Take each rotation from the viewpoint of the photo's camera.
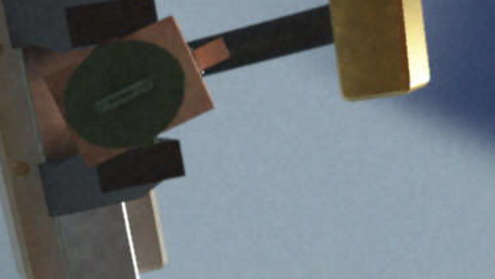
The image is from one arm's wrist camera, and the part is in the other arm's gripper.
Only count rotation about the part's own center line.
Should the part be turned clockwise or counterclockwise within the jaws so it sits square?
Clockwise
